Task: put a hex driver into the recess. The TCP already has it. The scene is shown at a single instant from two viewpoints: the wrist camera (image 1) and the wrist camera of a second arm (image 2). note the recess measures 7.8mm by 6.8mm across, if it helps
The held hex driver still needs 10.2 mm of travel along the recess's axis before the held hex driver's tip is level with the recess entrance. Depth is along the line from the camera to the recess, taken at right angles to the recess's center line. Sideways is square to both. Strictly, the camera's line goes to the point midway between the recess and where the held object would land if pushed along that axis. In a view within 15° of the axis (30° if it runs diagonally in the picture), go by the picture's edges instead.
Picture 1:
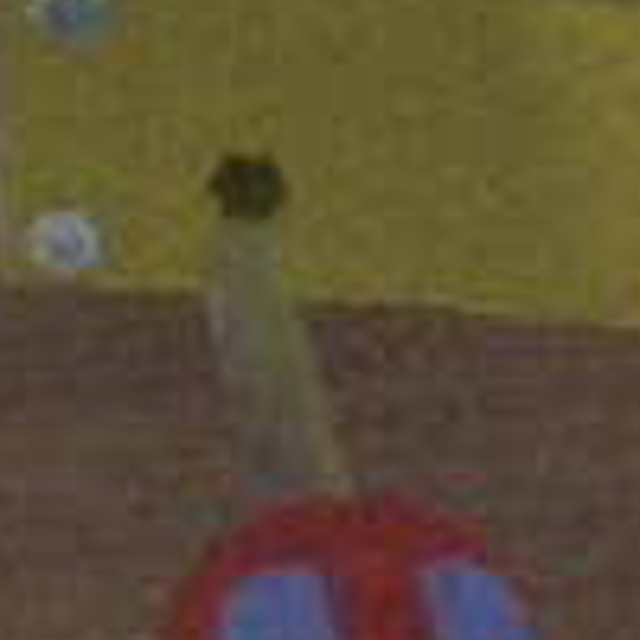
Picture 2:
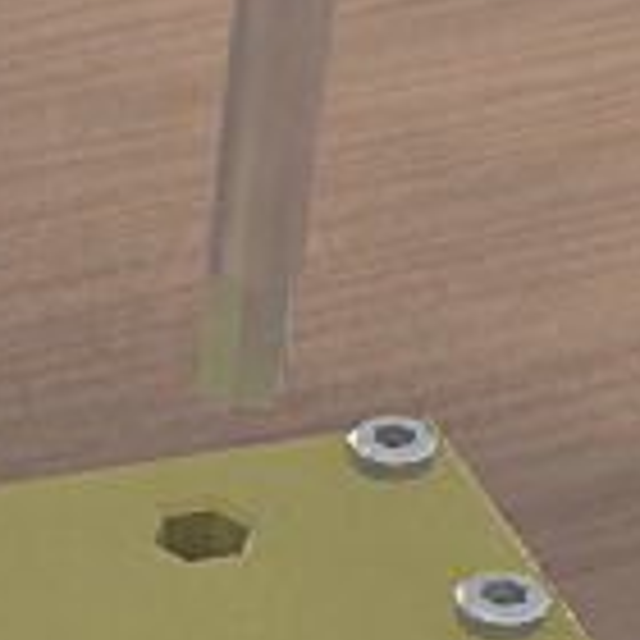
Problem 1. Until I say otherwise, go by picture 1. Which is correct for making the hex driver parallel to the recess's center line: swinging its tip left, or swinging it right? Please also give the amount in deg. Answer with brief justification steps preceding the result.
Tip at (234, 253)
50 mm back along its center line: (322, 573)
If it were straight, that would be at (350, 575)
The difference has a component of 25.6 px left
At about 15.78 px/mm, that's 25.6 / 15.78 = 1.6 mm
Its tail end leans asin(1.6 / 50) = 2° that way, so its tip points right
Answer: Left, 2 deg
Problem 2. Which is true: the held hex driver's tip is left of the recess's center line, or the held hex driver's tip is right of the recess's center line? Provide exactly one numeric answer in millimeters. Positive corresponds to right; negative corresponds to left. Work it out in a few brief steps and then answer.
Tip at (234, 253), recess at (250, 192)
Gap along the axis ≈ 10.2 mm
Pushed straight in, it lands at (216, 209)
Its miss has a component of 38.1 px left
Scale that way ≈ 10.88 px/mm
Offset = 38.1 / 10.88 = 3.5 mm
Answer: -3.5
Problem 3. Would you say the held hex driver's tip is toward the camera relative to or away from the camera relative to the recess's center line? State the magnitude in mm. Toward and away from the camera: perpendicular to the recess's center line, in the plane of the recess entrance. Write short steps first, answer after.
Picture 1: tip at (234, 253), recess at (250, 192)
Picture 2: tip at (240, 389), recess at (202, 527)
Let g be the gap along the axis, d the offset away from picture 1's camera, and s the offset to the right in picture 1
s ≈ -3.5 mm
In picture 1 it looks 4.4 mm out along the axis: 0.4 g + 0.92 d + 0.03 s = 4.4
In picture 2 it looks 10.1 mm out along the axis: 0.84 g + 0.37 d - 0.39 s = 10.1
Solving: g = 10.2 mm, d = 0.5 mm
Answer: Away, 0.5 mm
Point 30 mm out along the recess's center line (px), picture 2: (227, 155)
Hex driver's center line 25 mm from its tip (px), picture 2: (277, 64)
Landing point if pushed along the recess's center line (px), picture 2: (231, 508)
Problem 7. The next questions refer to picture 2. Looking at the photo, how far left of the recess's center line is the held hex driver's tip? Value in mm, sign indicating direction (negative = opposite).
-2.0
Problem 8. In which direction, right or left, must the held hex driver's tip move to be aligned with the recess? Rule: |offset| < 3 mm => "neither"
neither
